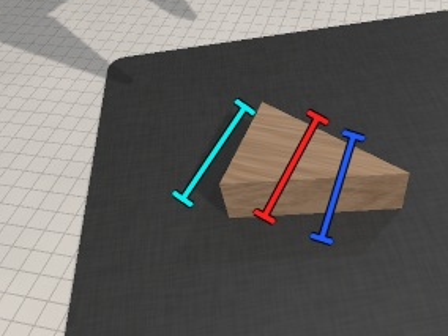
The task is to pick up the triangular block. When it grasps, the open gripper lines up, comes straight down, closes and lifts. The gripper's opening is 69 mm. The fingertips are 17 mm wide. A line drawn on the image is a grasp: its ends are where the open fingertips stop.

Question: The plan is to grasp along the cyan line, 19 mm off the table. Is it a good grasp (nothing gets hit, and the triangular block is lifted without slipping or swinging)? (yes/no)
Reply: no
